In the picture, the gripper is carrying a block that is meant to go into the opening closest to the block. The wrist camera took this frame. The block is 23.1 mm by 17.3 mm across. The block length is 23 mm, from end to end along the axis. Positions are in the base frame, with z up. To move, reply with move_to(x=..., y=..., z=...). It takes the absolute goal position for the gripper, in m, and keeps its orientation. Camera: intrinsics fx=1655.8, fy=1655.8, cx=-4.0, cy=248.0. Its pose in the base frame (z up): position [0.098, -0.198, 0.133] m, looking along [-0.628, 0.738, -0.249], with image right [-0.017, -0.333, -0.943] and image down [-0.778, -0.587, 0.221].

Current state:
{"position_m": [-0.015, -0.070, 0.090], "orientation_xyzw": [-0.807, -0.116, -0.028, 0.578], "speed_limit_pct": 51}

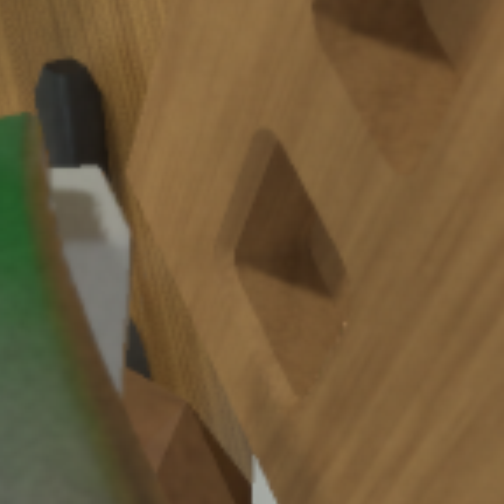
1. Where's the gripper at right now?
[-0.015, -0.070, 0.090]
